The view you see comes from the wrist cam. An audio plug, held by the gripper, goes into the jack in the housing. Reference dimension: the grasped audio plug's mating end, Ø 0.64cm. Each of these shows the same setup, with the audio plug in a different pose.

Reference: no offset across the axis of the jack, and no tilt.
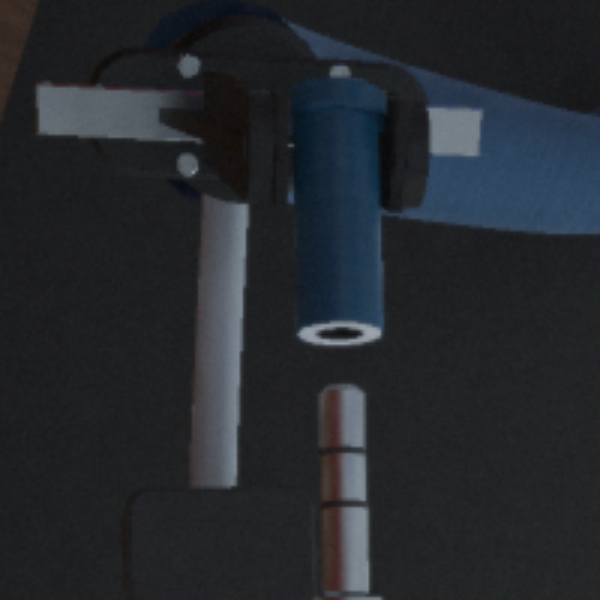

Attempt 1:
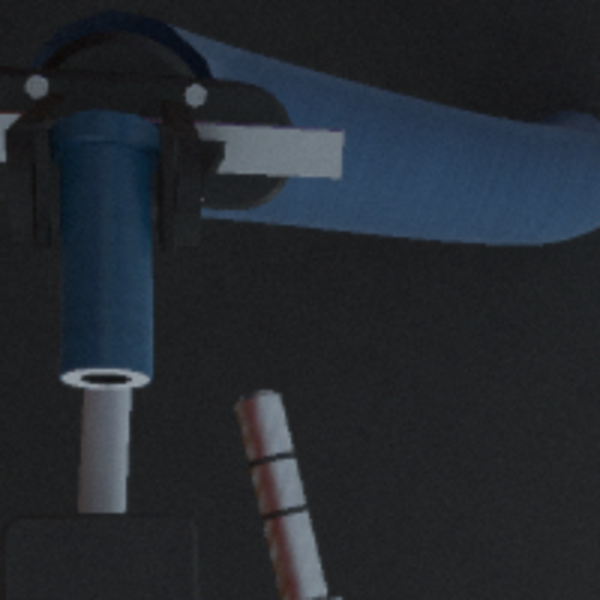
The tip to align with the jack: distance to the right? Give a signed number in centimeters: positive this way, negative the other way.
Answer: -2.0
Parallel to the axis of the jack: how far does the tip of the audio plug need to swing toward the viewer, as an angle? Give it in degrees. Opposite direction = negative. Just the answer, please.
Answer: -4
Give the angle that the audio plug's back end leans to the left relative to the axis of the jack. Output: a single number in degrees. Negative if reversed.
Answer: -13

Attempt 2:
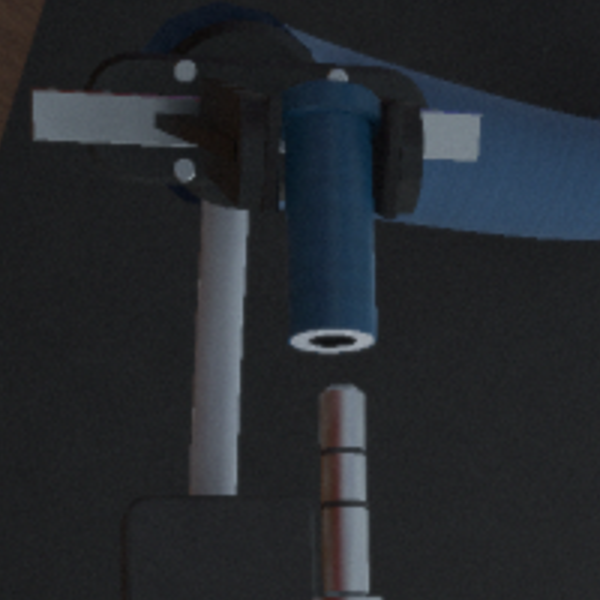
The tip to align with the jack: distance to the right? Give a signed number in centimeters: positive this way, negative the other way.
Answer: -0.1
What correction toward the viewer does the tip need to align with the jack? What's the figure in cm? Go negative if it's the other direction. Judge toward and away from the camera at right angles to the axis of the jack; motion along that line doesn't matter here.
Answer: +0.3
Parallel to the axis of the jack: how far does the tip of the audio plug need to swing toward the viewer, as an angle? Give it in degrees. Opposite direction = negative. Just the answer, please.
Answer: 0
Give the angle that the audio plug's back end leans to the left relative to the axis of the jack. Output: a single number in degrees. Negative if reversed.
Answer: 0

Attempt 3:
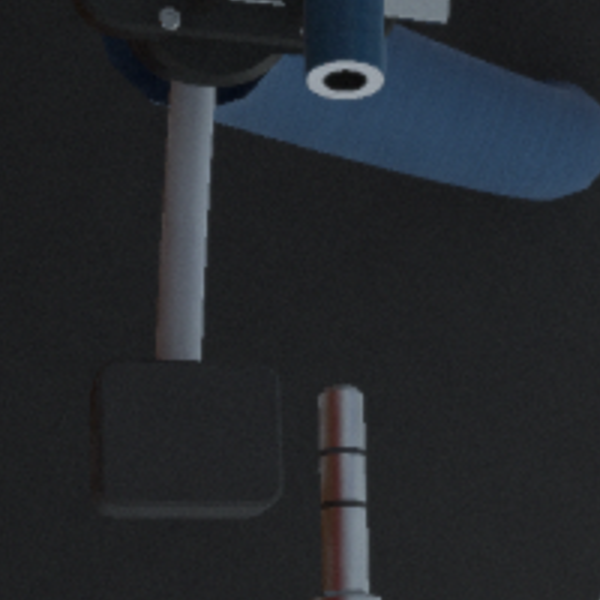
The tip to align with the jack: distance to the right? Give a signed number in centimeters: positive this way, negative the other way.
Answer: +0.2
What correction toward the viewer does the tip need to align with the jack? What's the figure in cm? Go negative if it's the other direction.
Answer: -0.4
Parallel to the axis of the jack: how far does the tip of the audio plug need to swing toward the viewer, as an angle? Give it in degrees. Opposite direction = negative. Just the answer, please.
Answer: 0
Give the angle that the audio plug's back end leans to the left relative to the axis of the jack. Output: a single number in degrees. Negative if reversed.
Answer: 0

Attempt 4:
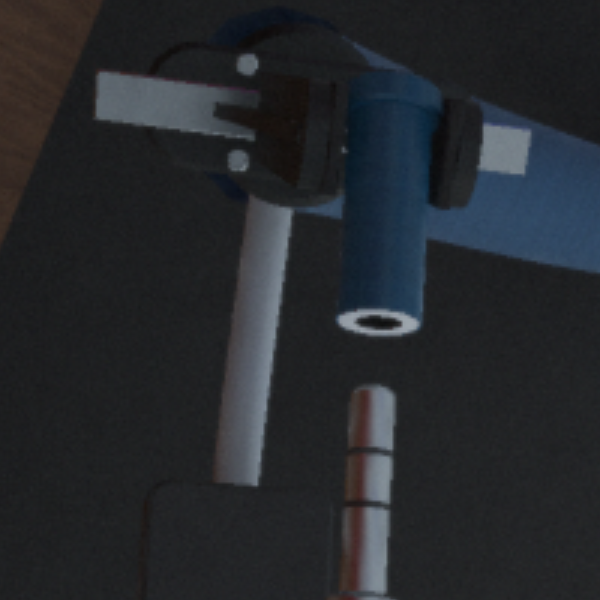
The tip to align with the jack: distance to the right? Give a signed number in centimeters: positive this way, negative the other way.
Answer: 0.0
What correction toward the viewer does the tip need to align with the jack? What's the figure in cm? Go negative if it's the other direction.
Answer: -0.1
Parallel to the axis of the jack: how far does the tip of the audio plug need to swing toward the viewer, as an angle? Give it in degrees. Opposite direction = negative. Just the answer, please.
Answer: -1
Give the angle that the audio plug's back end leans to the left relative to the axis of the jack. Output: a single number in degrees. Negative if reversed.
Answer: 0

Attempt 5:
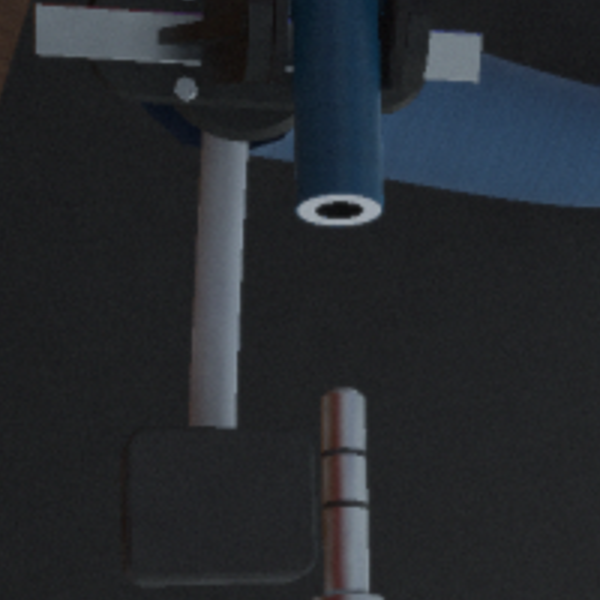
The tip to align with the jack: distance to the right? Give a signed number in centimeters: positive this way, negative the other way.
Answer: 0.0
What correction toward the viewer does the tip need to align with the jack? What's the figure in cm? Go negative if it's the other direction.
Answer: +0.8
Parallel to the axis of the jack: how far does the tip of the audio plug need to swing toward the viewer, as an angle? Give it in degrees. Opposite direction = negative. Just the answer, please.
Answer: +3
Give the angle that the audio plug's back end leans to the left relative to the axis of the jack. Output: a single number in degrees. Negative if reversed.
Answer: 0

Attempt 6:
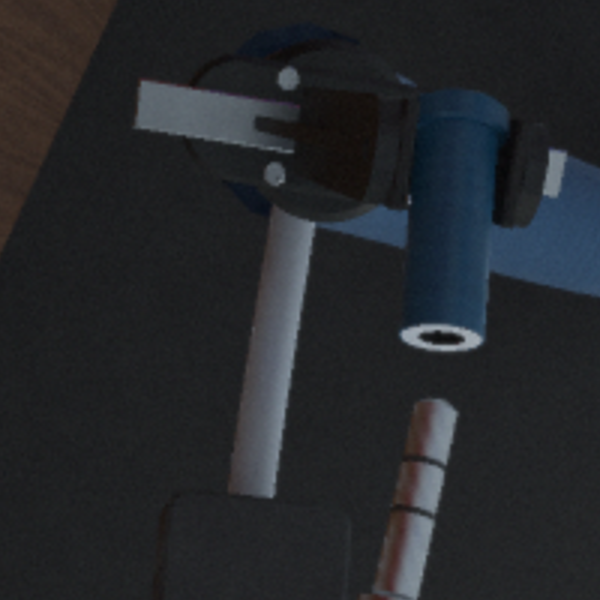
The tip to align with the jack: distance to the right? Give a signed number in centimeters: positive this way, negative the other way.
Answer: 0.0
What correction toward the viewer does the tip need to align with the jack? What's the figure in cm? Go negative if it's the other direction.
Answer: +0.2
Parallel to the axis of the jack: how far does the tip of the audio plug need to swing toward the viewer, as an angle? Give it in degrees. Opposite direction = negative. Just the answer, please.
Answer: +3
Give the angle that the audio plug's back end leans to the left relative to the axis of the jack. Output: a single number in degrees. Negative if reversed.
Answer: +8
